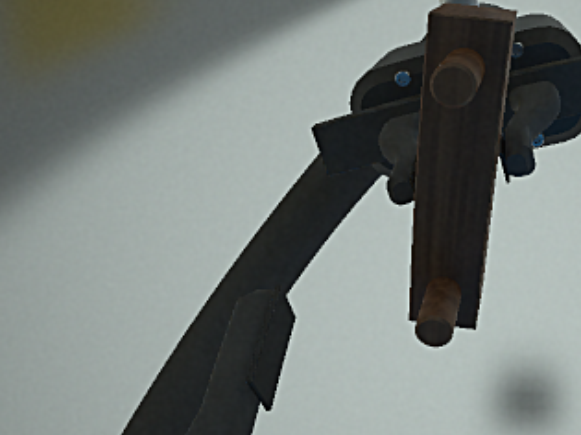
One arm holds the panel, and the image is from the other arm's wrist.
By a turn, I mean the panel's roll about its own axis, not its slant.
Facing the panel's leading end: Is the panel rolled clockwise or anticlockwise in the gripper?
Clockwise

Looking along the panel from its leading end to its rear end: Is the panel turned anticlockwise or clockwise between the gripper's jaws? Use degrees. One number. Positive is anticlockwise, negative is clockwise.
-20

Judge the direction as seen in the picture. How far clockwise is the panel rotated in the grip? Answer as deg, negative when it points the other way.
20

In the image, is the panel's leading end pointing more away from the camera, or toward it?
Toward

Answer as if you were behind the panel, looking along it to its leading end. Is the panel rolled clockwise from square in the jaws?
No
